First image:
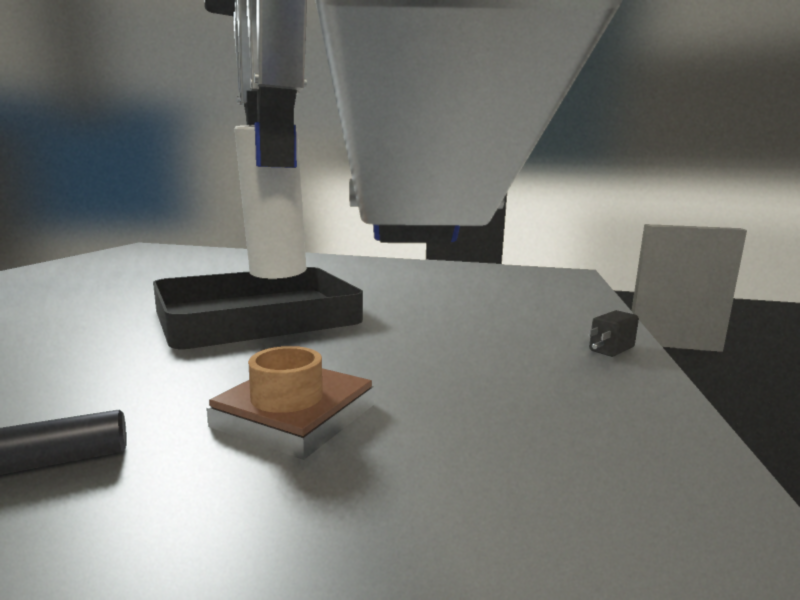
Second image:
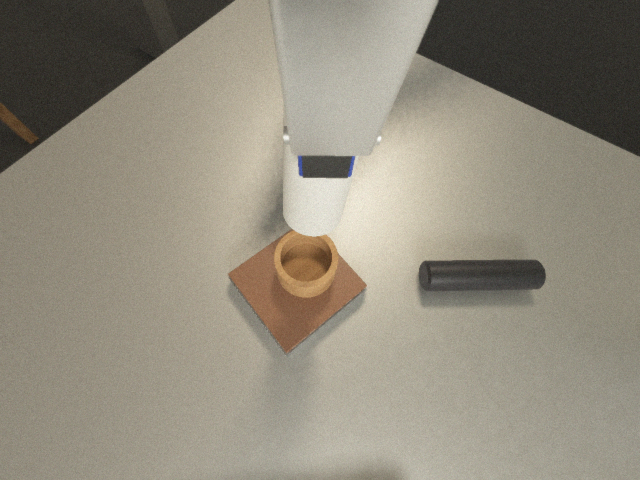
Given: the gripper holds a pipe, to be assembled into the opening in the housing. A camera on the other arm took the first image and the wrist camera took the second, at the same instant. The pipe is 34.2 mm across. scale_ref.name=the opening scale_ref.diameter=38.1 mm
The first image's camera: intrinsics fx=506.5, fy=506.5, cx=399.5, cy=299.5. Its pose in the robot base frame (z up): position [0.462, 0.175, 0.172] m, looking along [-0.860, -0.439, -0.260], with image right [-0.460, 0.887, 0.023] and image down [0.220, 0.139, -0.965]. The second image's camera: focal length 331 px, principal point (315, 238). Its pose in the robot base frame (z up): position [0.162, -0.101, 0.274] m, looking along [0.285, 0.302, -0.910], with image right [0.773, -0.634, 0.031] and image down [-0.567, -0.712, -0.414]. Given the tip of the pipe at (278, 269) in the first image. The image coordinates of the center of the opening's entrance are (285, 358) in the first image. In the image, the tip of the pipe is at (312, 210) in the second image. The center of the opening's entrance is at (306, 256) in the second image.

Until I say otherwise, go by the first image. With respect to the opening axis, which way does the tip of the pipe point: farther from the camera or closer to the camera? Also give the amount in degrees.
farther, 6°
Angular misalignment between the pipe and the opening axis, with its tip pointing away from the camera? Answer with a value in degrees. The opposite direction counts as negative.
+6
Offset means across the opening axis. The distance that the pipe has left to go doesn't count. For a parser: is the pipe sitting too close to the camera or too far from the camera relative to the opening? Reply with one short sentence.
It is too close to the camera.
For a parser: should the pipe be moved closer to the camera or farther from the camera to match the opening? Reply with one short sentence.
It should be moved farther from the camera.
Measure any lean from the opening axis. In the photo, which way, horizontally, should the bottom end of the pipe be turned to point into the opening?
Left
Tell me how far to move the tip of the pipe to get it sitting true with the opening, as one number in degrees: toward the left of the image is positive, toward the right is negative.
2°
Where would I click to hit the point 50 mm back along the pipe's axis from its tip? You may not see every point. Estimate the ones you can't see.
(271, 187)
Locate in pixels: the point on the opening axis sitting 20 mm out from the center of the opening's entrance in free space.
(284, 329)
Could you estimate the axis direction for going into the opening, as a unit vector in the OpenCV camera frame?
[-0.02, 0.97, 0.26]
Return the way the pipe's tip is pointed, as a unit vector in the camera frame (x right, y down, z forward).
[-0.01, 0.93, 0.36]
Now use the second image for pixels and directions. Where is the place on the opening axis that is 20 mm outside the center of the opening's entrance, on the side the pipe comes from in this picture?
(306, 246)
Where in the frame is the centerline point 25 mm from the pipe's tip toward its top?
(316, 182)
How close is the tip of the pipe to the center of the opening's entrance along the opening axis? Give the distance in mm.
60.9 mm
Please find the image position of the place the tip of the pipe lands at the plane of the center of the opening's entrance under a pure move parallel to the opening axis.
(310, 250)
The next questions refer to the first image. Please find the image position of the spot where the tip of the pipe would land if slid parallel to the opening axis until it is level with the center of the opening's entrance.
(281, 361)
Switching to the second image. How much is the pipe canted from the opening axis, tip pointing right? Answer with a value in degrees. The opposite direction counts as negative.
-3
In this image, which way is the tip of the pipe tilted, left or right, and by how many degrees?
Left, 3 degrees
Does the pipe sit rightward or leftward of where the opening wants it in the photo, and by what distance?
Rightward, 3.1 mm
